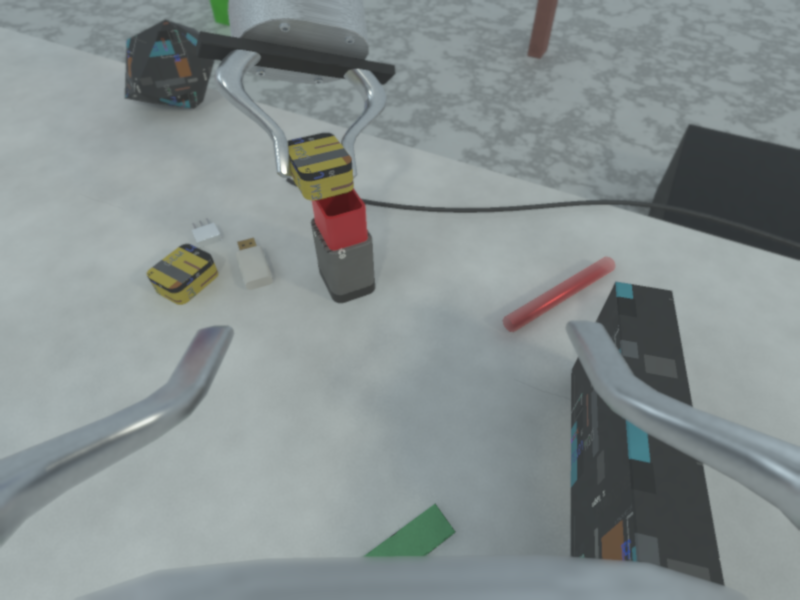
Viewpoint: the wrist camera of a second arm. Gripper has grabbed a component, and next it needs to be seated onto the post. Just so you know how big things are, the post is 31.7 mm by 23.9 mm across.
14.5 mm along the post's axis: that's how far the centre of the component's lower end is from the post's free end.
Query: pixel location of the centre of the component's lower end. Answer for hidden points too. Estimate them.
(321, 178)

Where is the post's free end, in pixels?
(337, 198)

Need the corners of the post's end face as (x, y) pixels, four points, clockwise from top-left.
(308, 188), (347, 177), (367, 208), (326, 220)

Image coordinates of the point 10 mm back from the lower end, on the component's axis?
(318, 162)

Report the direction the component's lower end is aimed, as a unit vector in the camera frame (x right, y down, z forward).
[0.00, 0.68, 0.73]

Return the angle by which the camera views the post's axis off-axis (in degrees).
53

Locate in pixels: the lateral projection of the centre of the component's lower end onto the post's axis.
(334, 176)

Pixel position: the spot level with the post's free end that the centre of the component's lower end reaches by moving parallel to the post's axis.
(324, 200)

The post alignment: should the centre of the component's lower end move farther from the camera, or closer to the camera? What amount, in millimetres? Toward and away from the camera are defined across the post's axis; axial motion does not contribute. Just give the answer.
1.1 mm farther

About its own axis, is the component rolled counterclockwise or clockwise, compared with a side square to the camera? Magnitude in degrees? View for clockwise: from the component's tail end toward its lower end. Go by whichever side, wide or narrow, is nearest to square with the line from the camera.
15 degrees counterclockwise

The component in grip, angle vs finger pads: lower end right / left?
Right

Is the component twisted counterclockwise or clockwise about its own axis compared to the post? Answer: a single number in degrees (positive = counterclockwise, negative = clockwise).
0

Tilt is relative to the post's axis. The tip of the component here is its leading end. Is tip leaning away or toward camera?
toward

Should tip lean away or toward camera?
away

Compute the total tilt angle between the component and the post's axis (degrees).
2
